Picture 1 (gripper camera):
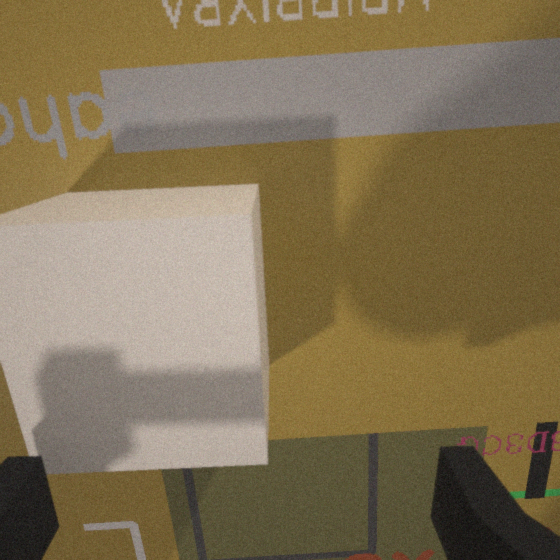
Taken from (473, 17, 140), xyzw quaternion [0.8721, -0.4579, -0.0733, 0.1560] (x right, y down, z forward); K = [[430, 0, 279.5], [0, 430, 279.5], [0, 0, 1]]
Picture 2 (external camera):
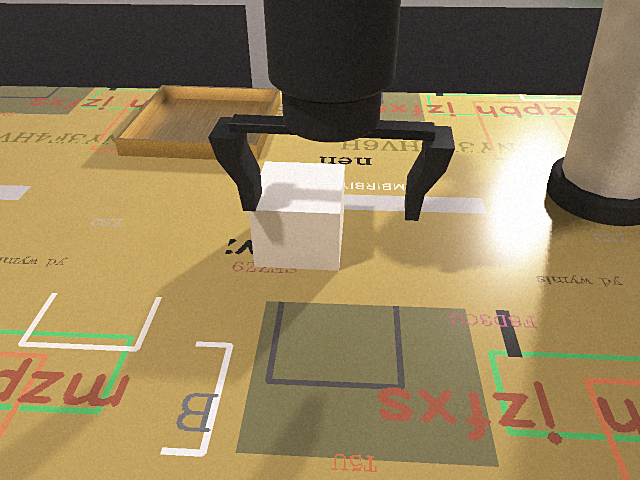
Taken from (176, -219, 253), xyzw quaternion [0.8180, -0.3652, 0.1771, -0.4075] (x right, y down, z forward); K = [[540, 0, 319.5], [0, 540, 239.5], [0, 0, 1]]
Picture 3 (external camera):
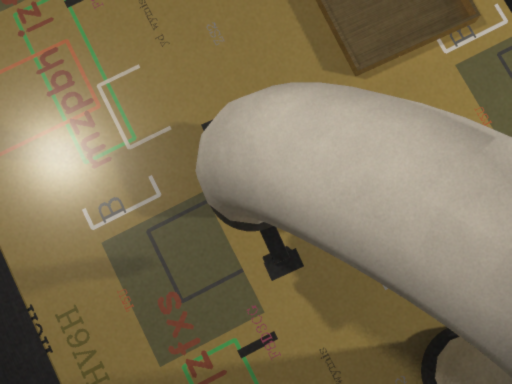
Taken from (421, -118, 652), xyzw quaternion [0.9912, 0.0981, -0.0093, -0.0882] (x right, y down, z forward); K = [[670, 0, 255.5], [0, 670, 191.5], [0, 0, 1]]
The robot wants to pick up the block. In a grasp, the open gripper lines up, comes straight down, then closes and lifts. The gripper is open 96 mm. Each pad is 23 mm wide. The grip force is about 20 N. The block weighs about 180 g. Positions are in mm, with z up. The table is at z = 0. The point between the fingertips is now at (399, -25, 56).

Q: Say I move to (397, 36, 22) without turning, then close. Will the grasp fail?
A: Yes
